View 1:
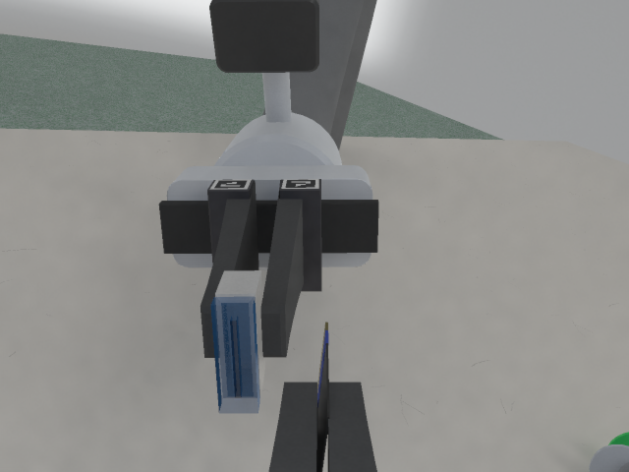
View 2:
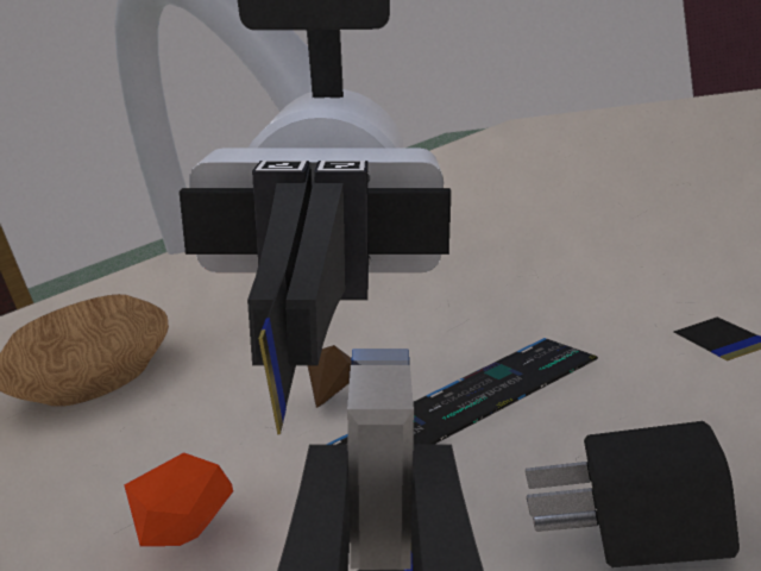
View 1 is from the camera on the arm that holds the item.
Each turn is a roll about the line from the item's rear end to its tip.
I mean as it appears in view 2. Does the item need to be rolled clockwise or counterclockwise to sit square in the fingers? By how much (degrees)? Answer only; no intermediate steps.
Clockwise, 6.5°
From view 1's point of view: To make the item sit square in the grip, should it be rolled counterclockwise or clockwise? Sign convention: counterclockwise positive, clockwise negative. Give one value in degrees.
6.5
